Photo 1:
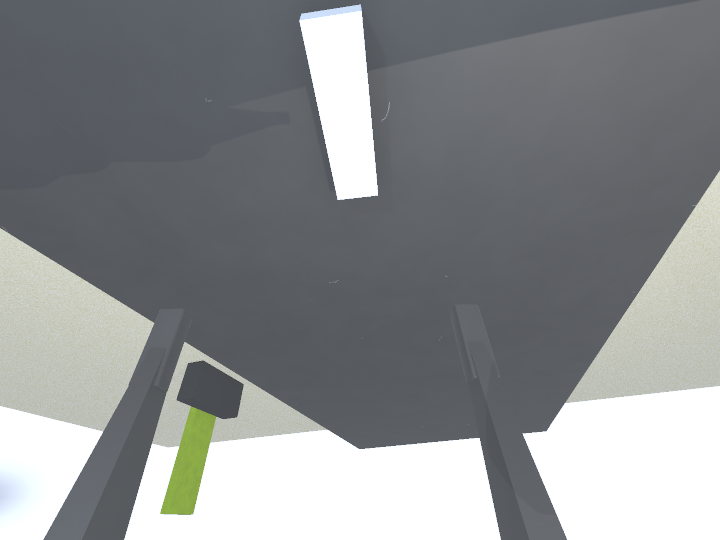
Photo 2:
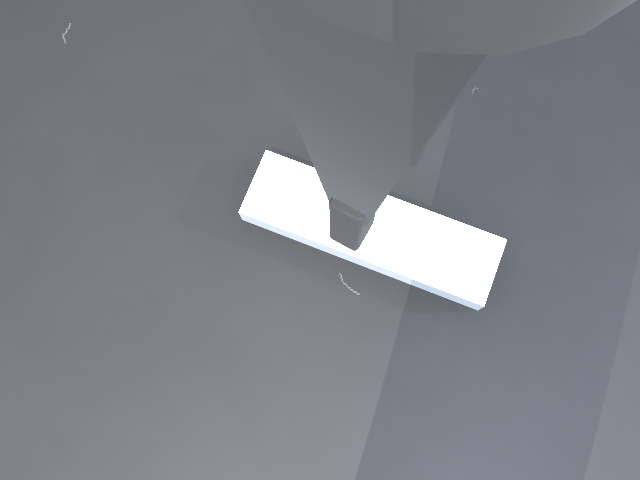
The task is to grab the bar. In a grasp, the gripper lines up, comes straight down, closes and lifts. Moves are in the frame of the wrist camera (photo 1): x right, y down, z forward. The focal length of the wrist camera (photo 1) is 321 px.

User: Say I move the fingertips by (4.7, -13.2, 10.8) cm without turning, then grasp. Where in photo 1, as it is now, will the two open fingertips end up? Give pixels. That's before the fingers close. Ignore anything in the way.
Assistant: (335, 108) and (473, 109)

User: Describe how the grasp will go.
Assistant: A finger hits the bar on the way in.
